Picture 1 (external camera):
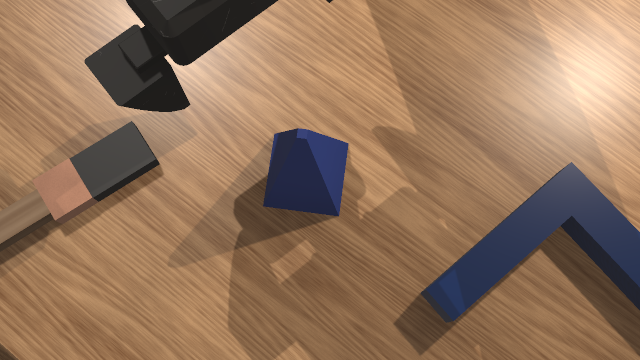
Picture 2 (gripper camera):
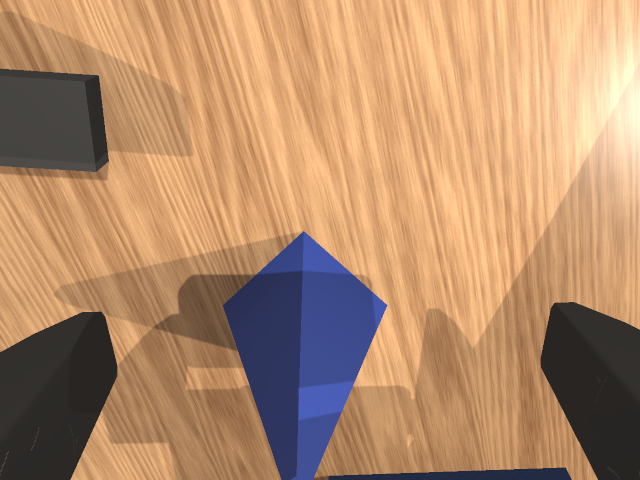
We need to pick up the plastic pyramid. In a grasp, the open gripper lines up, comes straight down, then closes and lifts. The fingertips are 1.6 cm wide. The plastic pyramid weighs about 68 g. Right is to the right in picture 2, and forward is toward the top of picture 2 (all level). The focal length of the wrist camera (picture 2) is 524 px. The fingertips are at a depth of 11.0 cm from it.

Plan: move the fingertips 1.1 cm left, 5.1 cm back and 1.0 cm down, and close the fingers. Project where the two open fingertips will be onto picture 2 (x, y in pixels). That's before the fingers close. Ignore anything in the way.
(118, 471) and (454, 465)

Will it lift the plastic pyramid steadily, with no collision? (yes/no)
yes
